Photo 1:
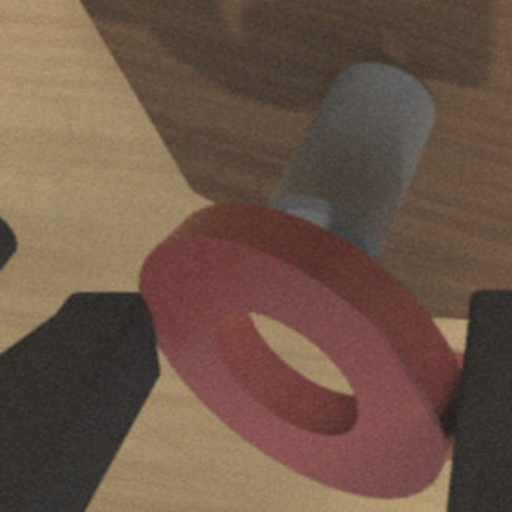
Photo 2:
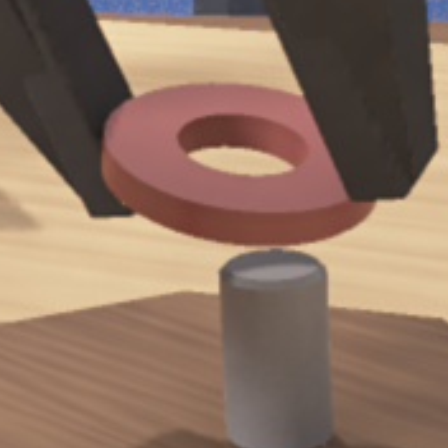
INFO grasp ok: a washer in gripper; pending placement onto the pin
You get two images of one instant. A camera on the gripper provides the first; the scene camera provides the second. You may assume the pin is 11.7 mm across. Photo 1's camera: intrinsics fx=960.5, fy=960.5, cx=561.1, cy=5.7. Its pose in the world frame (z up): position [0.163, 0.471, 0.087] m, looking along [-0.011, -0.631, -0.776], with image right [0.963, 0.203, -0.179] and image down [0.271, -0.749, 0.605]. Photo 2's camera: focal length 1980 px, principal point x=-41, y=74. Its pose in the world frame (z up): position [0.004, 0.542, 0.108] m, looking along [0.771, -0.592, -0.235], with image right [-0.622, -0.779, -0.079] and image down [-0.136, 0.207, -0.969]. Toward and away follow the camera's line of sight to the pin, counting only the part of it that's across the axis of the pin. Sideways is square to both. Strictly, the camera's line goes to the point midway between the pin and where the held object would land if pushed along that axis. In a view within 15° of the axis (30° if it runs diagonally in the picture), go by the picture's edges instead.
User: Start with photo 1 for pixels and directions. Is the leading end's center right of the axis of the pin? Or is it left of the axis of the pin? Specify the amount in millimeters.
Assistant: right, 3.3 mm

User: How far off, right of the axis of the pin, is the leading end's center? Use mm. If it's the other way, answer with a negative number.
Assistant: +3.3

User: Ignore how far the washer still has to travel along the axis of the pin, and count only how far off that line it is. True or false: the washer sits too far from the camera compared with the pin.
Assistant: False

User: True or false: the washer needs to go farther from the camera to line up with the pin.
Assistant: True

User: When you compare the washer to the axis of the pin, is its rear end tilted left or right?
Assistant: left

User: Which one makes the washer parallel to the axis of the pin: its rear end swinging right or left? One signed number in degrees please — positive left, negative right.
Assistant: -13.8
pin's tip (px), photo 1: x=316, y=245
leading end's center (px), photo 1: x=315, y=336
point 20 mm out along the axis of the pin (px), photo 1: x=219, y=451
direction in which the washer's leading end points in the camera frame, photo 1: [0.40, -0.50, 0.77]
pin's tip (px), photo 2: x=272, y=264
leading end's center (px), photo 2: x=238, y=178
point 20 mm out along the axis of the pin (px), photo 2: x=264, y=84
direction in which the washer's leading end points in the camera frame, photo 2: [-0.04, 0.90, 0.43]
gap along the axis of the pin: 9.3 mm
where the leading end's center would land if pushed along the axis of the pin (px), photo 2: x=242, y=259
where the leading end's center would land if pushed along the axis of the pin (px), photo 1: x=353, y=249

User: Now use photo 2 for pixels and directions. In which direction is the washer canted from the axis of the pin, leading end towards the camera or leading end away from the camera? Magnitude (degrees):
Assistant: away, 11.0 degrees

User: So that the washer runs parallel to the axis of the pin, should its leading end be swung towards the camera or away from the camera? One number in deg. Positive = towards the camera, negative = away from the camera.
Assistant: +11.0
